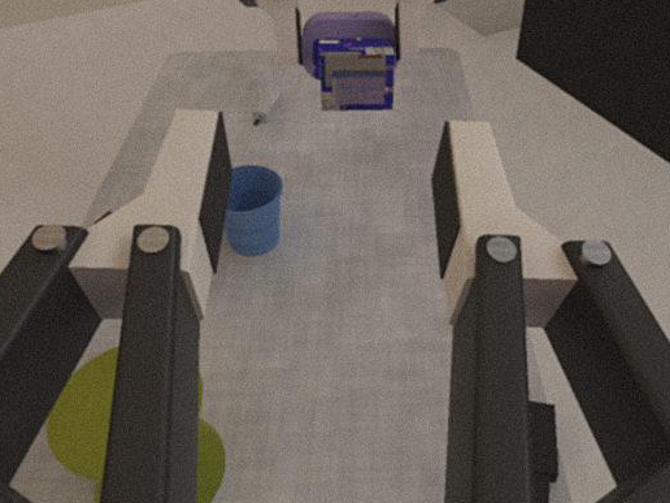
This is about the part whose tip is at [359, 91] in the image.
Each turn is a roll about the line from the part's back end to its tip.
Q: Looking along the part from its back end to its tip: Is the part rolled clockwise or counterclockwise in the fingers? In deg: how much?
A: counterclockwise, 3 degrees
